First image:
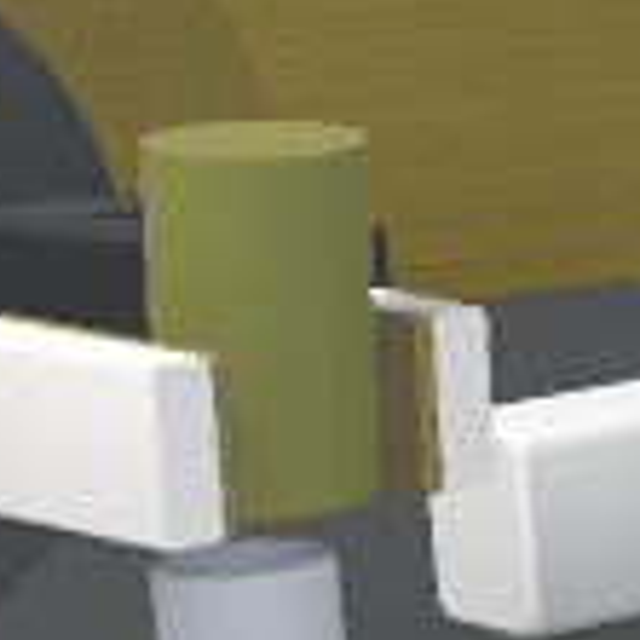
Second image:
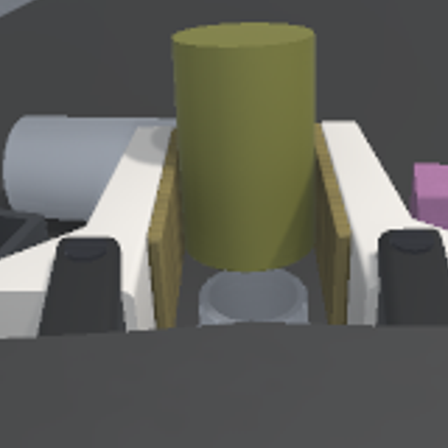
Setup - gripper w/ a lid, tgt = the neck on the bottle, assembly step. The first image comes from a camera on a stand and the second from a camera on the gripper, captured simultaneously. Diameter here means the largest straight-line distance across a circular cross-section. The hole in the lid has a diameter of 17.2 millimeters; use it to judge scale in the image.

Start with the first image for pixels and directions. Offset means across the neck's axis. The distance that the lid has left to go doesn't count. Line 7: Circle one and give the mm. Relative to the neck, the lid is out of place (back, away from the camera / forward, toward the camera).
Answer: Forward, toward the camera, 3.9 mm
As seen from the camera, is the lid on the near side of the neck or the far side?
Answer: near
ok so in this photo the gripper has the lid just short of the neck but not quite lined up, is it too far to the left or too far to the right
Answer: too far to the right
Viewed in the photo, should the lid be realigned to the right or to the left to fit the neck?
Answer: Left
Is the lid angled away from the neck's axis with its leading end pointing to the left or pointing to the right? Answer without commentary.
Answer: left
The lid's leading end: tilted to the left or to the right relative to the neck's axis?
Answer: left
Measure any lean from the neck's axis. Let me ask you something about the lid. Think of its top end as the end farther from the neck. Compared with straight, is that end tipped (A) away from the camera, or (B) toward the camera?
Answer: B
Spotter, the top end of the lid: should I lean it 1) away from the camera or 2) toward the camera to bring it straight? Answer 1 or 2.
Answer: 1
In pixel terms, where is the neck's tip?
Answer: (242, 556)
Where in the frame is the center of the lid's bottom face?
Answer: (268, 493)
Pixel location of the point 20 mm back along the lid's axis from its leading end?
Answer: (259, 272)
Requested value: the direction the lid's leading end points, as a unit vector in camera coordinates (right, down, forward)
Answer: [0.00, 0.96, 0.28]
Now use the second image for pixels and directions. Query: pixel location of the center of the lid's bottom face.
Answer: (249, 242)
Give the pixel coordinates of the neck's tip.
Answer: (253, 294)
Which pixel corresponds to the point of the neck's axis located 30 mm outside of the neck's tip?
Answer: (249, 108)
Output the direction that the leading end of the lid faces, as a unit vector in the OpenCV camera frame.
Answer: [0.04, 0.94, 0.34]
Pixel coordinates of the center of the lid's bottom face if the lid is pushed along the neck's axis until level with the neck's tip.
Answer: (250, 276)
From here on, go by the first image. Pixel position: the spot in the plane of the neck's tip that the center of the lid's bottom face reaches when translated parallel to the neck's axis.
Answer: (275, 561)
